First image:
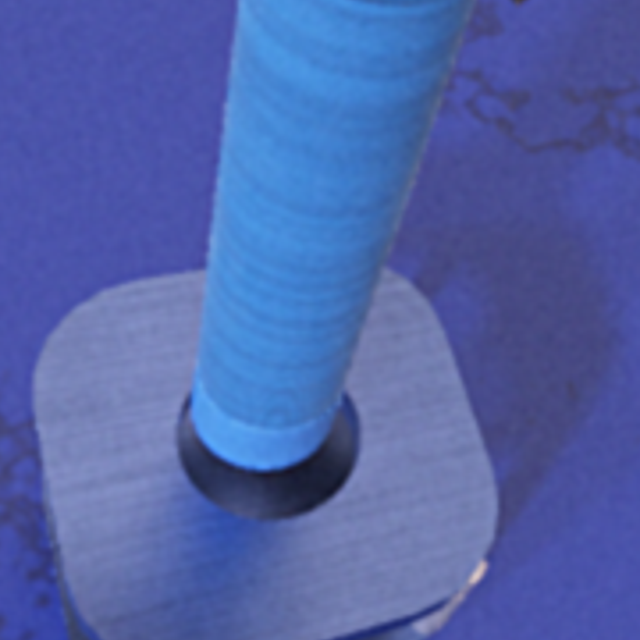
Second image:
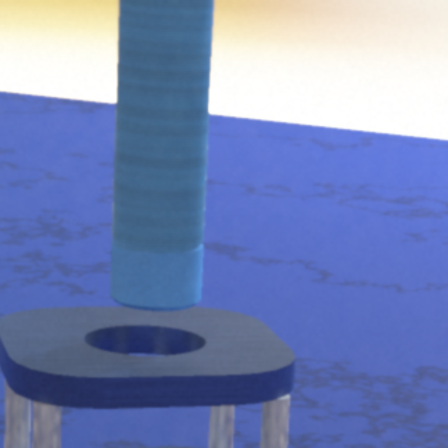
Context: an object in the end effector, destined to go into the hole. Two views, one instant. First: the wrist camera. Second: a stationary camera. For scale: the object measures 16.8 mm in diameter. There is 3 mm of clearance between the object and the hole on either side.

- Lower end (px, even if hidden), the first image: (263, 406)
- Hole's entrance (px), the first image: (271, 433)
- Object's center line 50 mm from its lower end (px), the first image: (318, 167)
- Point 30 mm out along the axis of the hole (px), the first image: (301, 321)
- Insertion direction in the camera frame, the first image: [-0.32, 0.52, 0.79]
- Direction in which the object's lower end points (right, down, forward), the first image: [-0.31, 0.53, 0.79]
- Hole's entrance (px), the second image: (145, 340)
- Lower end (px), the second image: (155, 301)
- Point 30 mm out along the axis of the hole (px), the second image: (149, 181)
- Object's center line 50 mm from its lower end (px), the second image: (165, 28)
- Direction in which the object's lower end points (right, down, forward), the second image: [-0.07, 0.95, 0.29]
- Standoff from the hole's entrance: 8 mm
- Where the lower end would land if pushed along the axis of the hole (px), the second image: (154, 340)
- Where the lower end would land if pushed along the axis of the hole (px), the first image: (257, 431)

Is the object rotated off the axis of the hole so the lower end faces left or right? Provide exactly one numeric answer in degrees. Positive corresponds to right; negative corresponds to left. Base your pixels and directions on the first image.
1

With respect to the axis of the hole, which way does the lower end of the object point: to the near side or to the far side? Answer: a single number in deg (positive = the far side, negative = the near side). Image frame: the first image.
0

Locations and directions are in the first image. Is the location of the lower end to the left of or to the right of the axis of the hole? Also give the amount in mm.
Left, 2 mm

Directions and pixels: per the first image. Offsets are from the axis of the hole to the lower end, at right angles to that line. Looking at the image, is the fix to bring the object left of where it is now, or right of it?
The fix is to bring it right.
